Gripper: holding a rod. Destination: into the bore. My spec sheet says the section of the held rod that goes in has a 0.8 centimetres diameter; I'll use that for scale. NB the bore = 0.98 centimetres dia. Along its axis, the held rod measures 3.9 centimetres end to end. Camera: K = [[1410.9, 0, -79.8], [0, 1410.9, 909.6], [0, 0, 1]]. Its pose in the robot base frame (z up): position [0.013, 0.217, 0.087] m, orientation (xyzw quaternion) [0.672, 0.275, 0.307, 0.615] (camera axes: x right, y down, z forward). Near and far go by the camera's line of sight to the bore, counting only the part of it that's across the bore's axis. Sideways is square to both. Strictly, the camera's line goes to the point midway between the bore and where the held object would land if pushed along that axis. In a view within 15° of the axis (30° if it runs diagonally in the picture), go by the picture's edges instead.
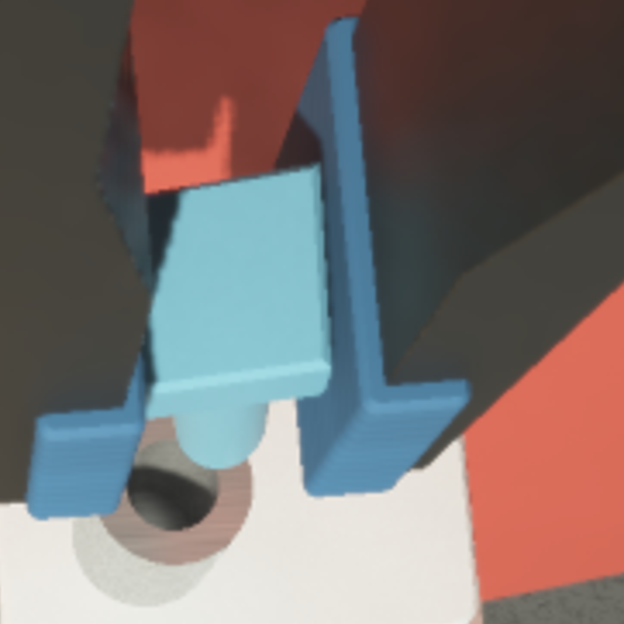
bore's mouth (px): [172, 485]
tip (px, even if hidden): [220, 424]
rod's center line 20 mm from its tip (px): [221, 364]
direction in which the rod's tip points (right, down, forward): [0.20, -0.11, 0.97]
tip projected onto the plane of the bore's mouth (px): [174, 503]
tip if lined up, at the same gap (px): [218, 403]

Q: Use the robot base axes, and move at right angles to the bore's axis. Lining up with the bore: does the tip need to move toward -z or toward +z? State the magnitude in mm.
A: 2.0 mm -z

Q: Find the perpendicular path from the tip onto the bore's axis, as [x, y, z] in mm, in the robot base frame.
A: [0.0, 0.0, -2.0]

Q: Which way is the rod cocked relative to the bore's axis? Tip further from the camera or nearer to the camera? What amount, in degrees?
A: 15 degrees further

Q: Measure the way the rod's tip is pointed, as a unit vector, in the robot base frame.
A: [0.87, -0.48, -0.14]

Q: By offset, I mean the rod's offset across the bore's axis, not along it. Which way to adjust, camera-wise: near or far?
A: Far.

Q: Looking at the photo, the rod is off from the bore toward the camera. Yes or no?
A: Yes
